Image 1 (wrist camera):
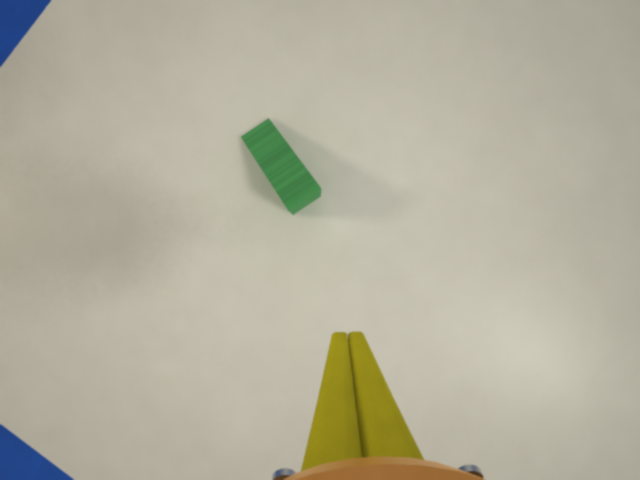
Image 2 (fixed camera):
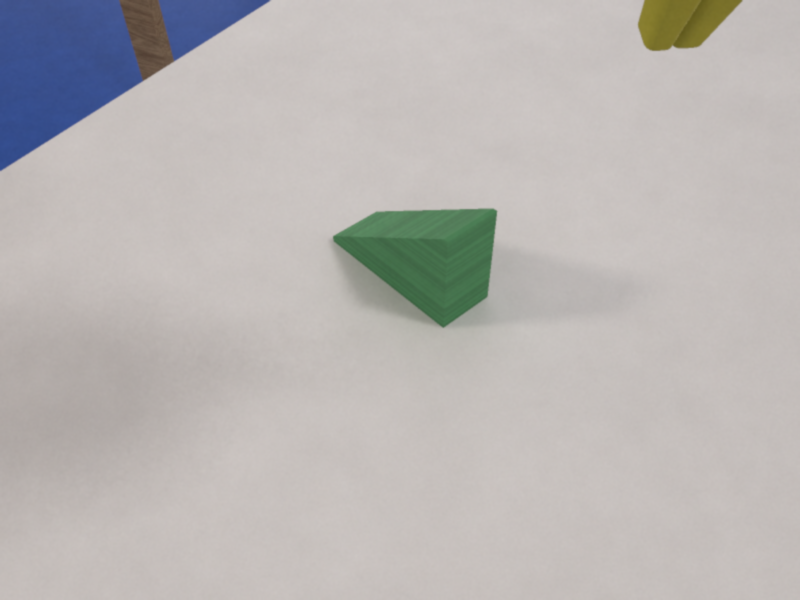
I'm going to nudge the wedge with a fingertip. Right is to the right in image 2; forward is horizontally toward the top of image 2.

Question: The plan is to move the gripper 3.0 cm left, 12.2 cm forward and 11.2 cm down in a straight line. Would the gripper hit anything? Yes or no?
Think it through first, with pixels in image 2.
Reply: Path of the gripper's tip: (668, 35) to (453, 155)
Height above the table: 14.1 cm to 2.9 cm
Nothing is in the way.
Answer: No
